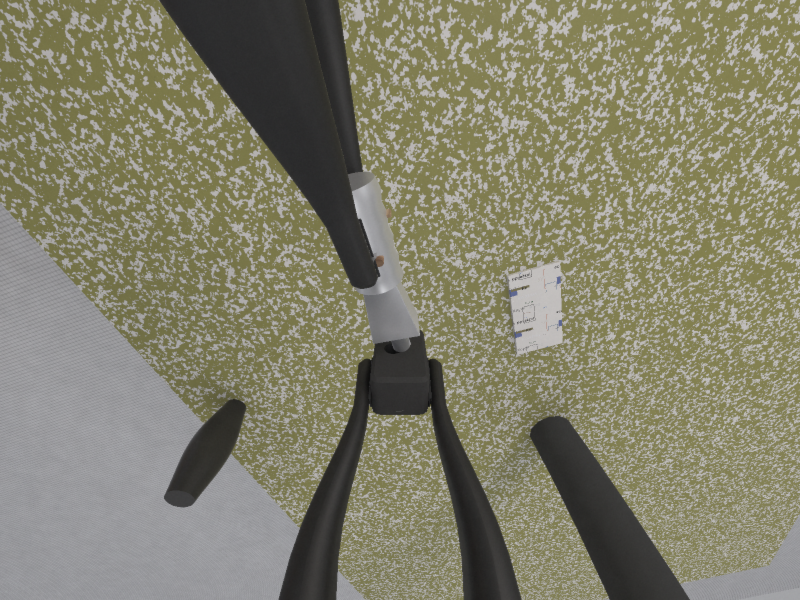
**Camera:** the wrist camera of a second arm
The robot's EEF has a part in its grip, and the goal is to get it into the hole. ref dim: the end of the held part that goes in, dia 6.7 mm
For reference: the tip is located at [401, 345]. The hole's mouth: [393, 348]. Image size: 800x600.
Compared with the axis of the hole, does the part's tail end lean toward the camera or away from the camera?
Toward
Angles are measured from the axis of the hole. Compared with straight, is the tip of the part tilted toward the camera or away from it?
The tip is tilted 15° away from the camera.
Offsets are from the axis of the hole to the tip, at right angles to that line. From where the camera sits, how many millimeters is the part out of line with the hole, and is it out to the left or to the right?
3 mm, to the right
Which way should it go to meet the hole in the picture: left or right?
Left
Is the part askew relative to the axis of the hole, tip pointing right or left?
Right
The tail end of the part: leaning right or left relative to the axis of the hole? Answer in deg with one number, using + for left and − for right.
13
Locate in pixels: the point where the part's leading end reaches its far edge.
[401, 338]
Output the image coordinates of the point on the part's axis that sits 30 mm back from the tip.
[380, 284]
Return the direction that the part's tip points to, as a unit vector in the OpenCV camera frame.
[0.22, 0.73, 0.64]
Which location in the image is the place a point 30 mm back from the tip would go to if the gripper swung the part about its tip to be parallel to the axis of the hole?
[402, 270]
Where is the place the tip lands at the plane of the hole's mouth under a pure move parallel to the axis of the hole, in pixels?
[401, 349]
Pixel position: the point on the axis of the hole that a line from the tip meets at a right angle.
[393, 344]
